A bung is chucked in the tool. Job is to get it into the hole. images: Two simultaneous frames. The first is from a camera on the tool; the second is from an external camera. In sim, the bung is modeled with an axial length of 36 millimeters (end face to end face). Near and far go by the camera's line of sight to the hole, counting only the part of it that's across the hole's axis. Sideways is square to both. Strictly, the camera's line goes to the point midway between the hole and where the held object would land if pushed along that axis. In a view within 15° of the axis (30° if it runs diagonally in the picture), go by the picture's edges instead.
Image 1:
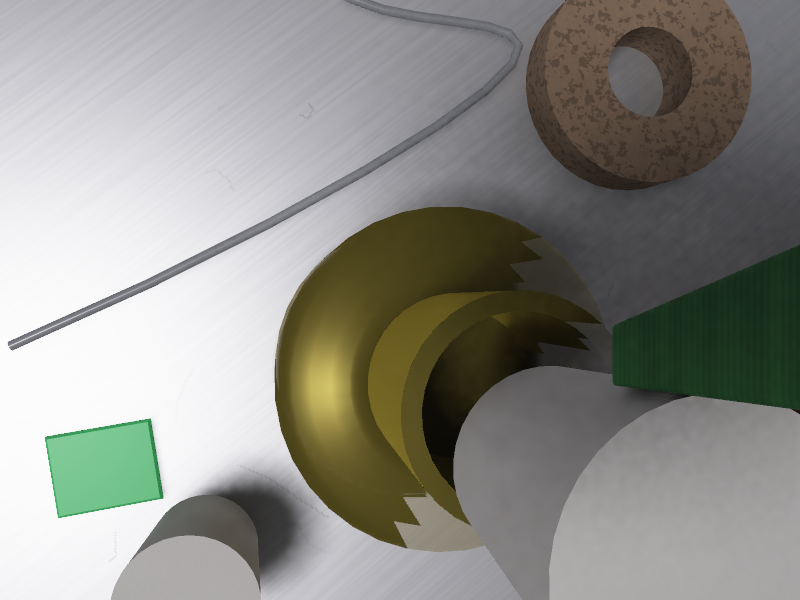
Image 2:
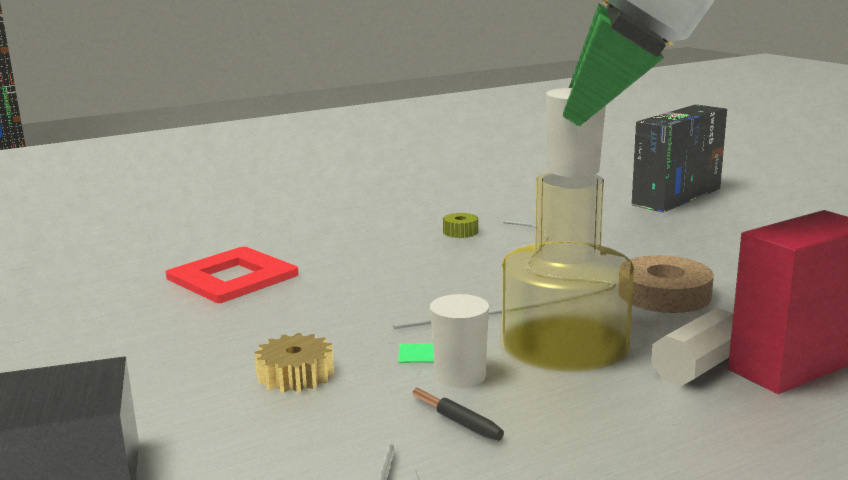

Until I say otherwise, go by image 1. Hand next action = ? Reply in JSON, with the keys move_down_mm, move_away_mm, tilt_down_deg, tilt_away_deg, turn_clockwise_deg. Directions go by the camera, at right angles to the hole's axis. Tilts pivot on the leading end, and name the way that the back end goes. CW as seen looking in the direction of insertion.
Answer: {"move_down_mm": -4.1, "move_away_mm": -3.8, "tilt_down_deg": 0, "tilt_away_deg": -1, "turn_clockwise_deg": 0}
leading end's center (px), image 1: [549, 464]
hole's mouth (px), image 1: [521, 412]
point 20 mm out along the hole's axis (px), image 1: [581, 440]
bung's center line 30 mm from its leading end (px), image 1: [678, 544]
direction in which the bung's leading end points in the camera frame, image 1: [-0.17, -0.01, 0.99]
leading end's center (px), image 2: [573, 169]
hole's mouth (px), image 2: [569, 179]
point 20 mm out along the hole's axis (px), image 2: [571, 138]
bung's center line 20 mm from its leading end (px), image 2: [575, 127]
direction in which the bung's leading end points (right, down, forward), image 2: [0.02, 0.94, 0.35]
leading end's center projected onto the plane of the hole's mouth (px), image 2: [572, 182]
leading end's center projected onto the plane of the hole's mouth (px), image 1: [532, 454]
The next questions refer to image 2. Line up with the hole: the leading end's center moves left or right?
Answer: left
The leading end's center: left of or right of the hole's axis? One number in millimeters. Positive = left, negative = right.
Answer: -1.4
